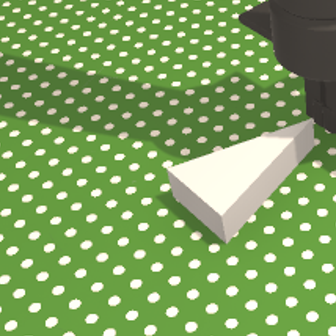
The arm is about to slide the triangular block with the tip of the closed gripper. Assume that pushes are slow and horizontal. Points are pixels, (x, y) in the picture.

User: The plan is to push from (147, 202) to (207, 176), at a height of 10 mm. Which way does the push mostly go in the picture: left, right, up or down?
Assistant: right

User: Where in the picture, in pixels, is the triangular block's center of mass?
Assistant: (237, 179)

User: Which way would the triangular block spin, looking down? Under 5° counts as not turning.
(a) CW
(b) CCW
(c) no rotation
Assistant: a
